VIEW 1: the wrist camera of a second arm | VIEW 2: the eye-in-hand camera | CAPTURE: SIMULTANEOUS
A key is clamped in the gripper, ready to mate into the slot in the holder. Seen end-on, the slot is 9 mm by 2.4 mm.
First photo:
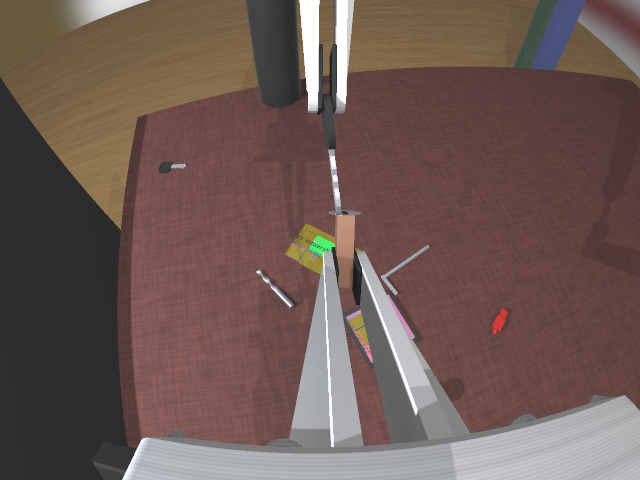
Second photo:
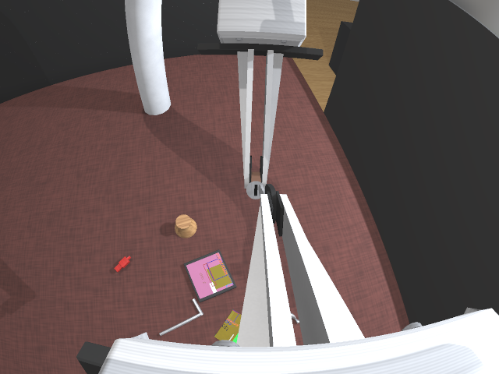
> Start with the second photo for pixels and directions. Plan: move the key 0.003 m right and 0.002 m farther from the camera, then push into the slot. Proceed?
Not yet. That move goes the wrong way. Swing the key's back end 8° left, pivoting on its tip. Shift the key 0.003 m left and 0.002 m farther from the camera. Then slide it straight in.
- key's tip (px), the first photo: [338, 211]
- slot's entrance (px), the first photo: [344, 212]
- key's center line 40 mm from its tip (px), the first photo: [327, 117]
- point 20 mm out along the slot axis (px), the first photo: [345, 166]
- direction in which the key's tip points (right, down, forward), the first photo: [0.12, 0.95, 0.27]
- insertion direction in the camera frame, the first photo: [-0.01, 0.97, 0.24]
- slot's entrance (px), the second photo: [255, 190]
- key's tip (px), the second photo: [259, 188]
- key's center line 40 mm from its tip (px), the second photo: [270, 204]
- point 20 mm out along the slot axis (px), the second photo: [256, 198]
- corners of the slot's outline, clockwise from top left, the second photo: [254, 184], [257, 184], [257, 195], [254, 195]
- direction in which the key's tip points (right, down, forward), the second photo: [-0.13, -0.25, 0.96]
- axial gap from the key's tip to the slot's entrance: 0.001 m
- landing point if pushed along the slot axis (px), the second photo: [259, 187]
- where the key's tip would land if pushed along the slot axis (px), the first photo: [338, 213]
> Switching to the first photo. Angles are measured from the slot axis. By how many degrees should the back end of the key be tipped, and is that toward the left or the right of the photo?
7°, toward the right.
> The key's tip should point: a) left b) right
a
